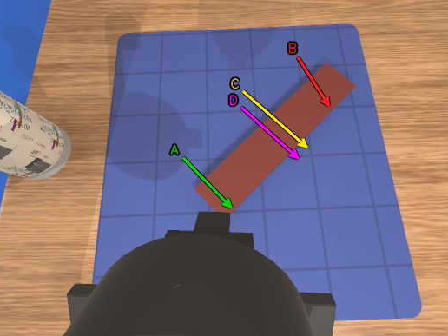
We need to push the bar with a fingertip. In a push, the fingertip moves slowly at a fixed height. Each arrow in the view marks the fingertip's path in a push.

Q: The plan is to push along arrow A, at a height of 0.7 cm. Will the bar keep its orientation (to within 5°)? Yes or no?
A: No
